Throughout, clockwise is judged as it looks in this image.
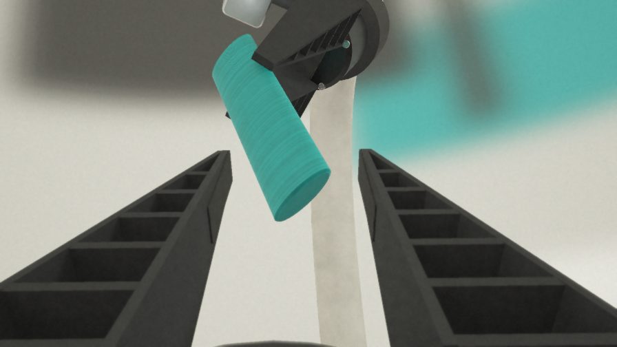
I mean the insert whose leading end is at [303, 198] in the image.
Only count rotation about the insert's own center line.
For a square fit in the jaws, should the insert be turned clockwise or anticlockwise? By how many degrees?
Anticlockwise, 16°

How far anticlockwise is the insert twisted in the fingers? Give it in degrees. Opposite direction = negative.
-16

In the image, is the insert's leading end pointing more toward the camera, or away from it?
Toward
